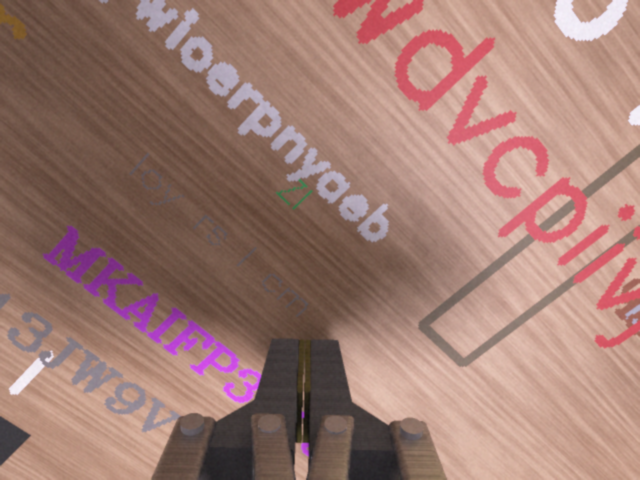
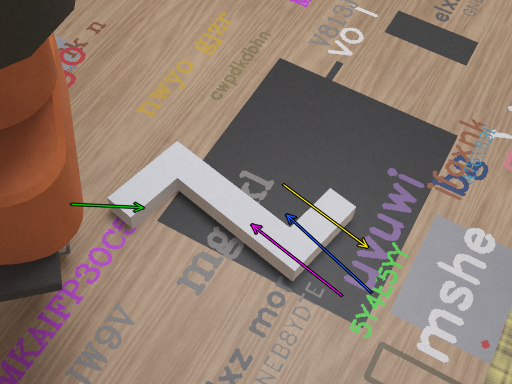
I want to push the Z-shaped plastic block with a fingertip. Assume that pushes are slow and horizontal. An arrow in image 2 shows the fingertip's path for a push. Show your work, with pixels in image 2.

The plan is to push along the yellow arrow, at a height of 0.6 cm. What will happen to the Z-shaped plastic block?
Center of mass: [232, 208]
Path: [283, 184] to [367, 246]
Looking along the push, its line passes 2.9 cm left of the center of mass.
Pushing on the left turns it clockwise.
Answer: It slides, and turns clockwise by about 20° (seen from above).
